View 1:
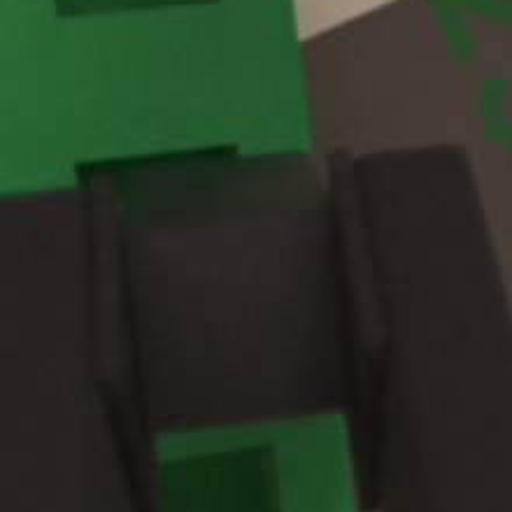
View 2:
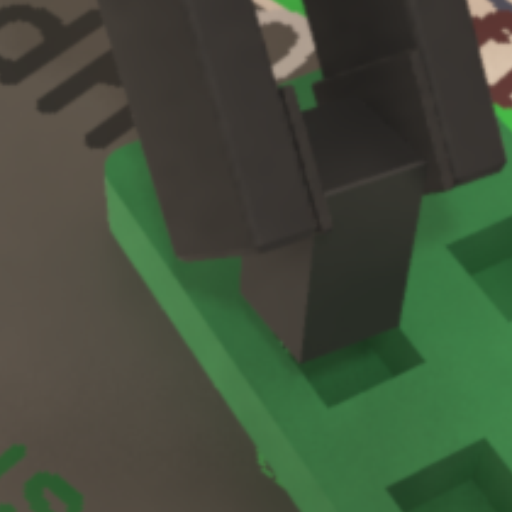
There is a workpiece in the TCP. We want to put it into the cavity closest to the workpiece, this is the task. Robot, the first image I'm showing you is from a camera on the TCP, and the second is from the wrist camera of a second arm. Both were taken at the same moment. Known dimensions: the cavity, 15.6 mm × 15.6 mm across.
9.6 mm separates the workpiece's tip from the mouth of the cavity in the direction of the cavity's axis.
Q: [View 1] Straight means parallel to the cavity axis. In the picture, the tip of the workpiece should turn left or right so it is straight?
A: left
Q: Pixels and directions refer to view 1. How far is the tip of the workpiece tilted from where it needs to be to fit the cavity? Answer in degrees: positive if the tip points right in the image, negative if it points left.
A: +5°
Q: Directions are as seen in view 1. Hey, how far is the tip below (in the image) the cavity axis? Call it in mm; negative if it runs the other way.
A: 0.0
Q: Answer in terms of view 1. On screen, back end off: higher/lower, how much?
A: Lower, 9°
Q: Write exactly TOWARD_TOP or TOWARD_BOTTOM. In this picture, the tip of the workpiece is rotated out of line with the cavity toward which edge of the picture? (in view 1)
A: TOWARD_TOP
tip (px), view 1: (229, 240)
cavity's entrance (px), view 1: (166, 234)
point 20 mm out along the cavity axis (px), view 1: (184, 250)
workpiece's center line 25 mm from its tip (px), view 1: (238, 318)
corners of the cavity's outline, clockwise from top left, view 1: (74, 162), (237, 143), (256, 303), (94, 326)
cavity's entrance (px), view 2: (346, 343)
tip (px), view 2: (318, 311)
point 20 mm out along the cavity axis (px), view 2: (360, 247)
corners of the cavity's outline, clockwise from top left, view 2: (267, 325), (364, 282), (426, 362), (327, 409)
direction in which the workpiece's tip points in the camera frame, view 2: [-0.06, 0.67, 0.74]
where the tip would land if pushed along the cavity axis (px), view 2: (313, 354)
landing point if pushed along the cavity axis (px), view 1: (217, 233)
